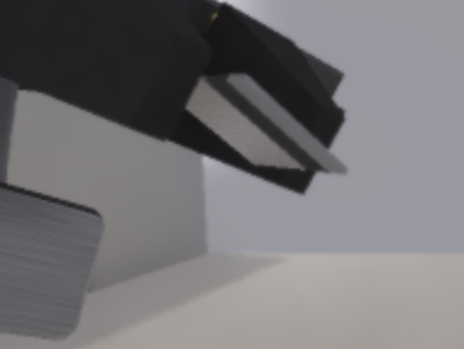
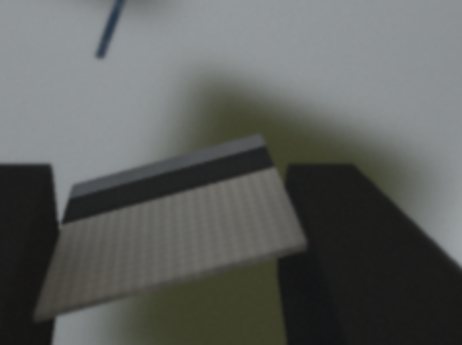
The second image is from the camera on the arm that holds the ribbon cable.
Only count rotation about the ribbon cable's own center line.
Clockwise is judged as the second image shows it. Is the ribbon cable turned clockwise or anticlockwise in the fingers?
Anticlockwise
